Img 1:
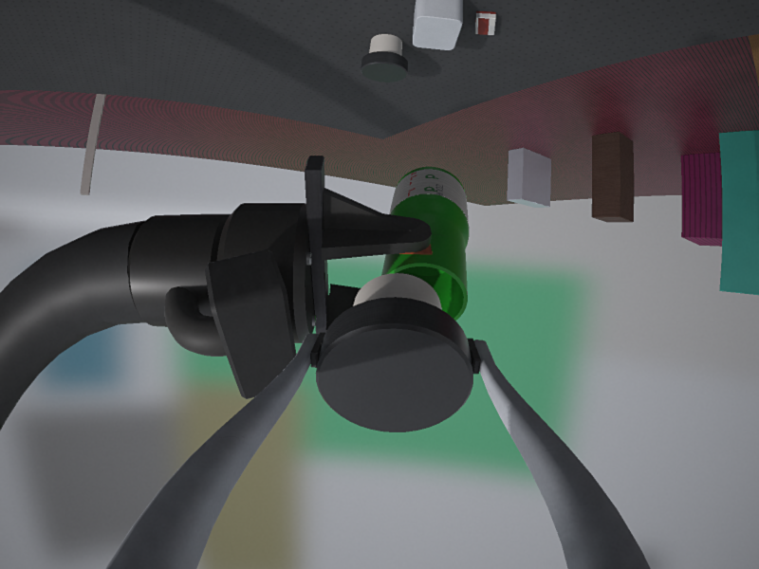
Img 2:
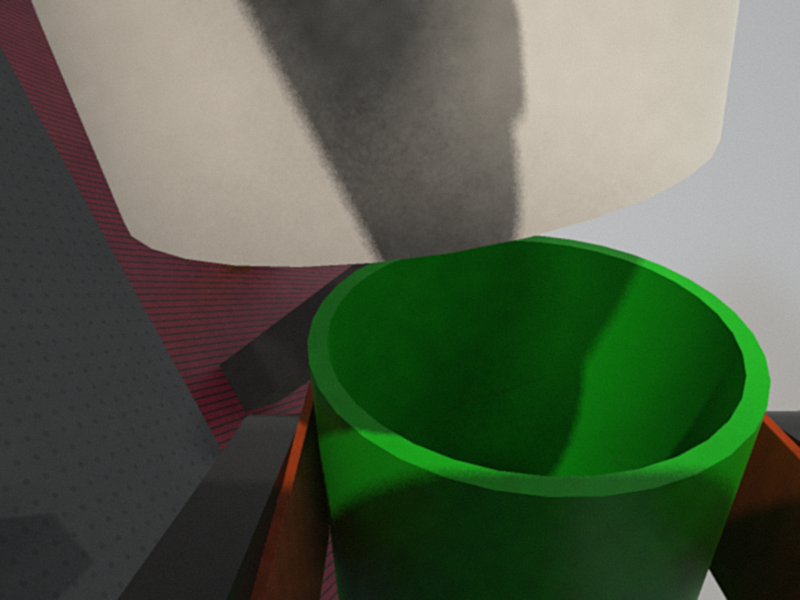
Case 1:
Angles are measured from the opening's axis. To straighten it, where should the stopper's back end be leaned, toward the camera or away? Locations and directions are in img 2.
It should be leaned toward the camera.

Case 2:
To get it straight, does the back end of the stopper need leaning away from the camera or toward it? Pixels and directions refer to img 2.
Toward the camera

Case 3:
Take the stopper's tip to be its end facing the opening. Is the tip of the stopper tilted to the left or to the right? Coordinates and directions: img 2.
The tip is tilted to the right.

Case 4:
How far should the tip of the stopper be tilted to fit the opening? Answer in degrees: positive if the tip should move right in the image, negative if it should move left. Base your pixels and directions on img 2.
-7°

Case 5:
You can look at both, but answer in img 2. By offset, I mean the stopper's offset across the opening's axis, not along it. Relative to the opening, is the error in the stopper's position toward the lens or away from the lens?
Toward the lens

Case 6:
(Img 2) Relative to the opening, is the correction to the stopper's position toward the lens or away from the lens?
Away from the lens

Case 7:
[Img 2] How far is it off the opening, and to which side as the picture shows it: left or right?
8 mm to the left
